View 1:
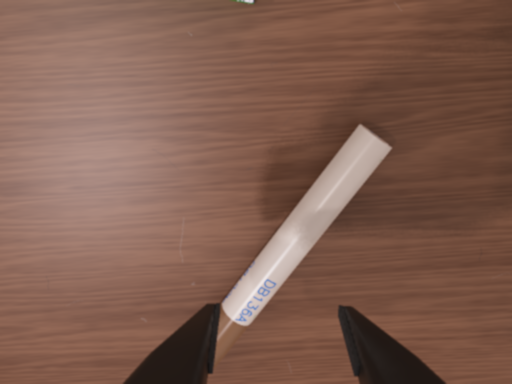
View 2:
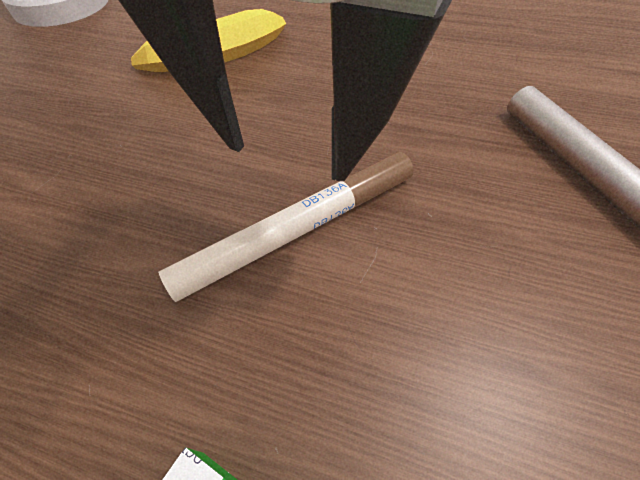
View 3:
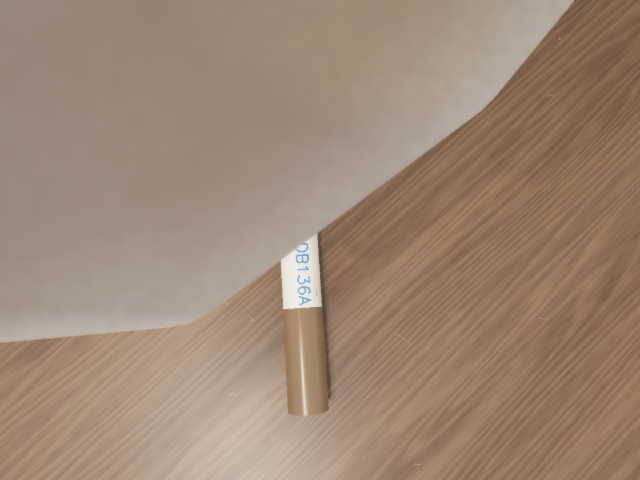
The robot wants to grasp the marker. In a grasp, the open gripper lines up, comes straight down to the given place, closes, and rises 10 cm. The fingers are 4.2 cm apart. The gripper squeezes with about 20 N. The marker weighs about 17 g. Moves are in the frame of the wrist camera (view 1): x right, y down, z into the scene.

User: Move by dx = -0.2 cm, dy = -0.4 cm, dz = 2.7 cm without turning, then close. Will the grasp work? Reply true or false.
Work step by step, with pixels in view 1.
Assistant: Open fingertips: (220, 284) and (322, 286)
Their height above the table: 2.5 cm
Way in: clear.
Between the pads: nothing. They close 0.9 cm short of it.
Answer: false

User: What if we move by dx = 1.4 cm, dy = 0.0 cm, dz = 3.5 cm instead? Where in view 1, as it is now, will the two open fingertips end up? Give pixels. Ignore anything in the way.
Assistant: (258, 289) and (356, 290)

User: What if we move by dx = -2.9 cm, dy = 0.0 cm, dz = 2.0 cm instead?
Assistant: (149, 296) and (255, 298)

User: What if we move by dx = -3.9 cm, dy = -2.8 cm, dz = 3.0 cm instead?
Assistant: (132, 223) and (233, 225)
